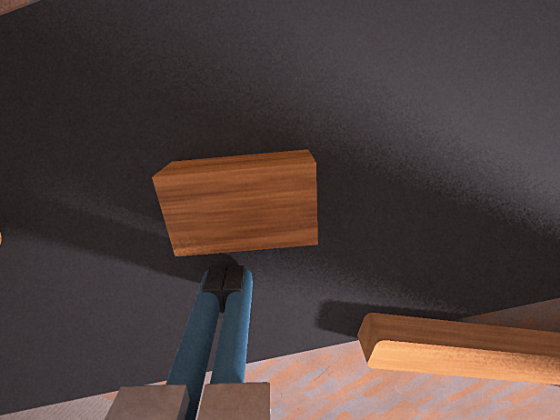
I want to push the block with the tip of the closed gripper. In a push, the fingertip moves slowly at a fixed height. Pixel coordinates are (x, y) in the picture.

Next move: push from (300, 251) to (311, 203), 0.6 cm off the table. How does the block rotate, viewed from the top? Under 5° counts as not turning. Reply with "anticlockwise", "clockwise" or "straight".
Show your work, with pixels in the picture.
In the picture, it goes mostly up.
The center of mass is at (242, 201). Projected to the push's height, it's at (244, 196).
The push's line passes right of the center of mass.
Pushing up, right of the center of mass, turns it counterclockwise.
Answer: anticlockwise
